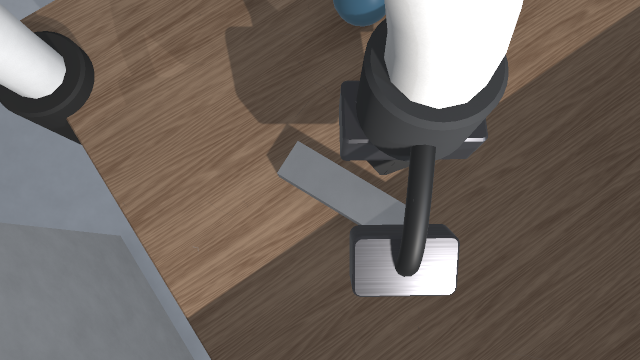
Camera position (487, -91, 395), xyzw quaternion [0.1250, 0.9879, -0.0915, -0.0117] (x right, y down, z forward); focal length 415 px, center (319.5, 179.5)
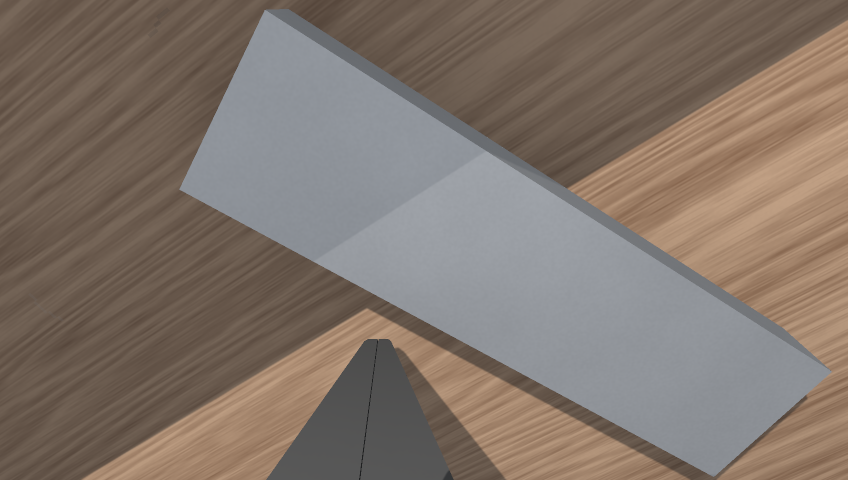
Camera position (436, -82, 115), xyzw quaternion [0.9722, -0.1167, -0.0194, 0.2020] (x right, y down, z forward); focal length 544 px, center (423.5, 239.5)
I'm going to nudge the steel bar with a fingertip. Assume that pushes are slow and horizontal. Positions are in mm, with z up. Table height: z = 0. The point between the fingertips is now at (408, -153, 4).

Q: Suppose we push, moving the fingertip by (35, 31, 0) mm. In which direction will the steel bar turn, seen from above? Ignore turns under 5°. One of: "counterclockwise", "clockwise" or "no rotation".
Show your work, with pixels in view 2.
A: The push goes from (378, 346) to (496, 198).
In view 2, it goes mostly up.
The center of mass is at (524, 268). Projected to the push's height, it's at (521, 260).
The push's line passes left of the center of mass.
Pushing up, left of the center of mass, turns it clockwise.
Answer: clockwise
